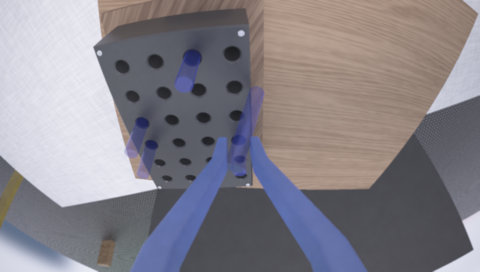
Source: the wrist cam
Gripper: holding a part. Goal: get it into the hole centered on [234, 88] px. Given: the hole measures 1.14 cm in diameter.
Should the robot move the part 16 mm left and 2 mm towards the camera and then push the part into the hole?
Not yet. Tilt the part's back end 18° right and 10° towards the camera, pivoting on its tip. Then make that move, and slide it straight in.

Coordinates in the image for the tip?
(257, 91)

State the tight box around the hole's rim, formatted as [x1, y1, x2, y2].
[227, 81, 242, 94]

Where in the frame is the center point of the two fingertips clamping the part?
(238, 144)

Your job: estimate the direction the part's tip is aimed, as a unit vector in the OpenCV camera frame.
[0.26, -0.80, 0.55]

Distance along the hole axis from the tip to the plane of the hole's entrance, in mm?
4 mm

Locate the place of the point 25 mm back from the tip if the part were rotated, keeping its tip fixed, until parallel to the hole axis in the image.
(260, 112)

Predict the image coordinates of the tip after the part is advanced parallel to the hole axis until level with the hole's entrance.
(256, 88)
